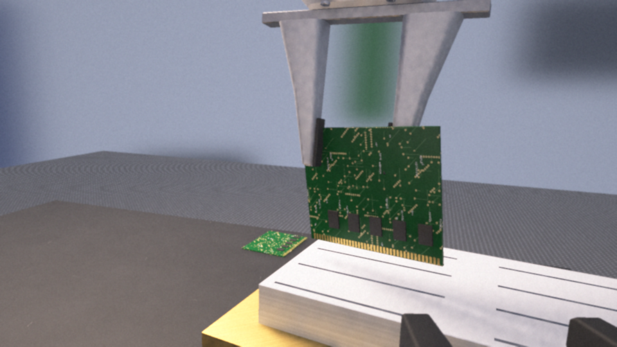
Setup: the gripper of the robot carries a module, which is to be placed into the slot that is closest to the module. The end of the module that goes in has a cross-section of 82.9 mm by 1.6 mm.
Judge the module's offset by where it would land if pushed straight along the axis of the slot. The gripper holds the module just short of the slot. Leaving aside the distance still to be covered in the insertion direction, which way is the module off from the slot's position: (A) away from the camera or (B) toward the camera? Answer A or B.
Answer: A

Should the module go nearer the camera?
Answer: Yes

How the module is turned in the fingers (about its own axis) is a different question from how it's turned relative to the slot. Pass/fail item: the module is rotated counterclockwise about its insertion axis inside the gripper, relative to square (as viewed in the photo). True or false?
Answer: False

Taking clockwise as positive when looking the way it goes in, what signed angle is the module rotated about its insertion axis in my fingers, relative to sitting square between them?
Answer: 14°

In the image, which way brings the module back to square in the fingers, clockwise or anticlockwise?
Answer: anticlockwise

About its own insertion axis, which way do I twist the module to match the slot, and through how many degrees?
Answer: Counterclockwise, through 14 degrees.

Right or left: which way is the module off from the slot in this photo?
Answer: It's off to the right.

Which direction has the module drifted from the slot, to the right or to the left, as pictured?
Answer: It has drifted to the right.

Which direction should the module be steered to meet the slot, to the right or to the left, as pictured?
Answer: It should be steered to the left.

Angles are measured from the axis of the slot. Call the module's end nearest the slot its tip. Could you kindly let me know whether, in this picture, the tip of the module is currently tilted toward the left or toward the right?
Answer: The tip is tilted toward the right.
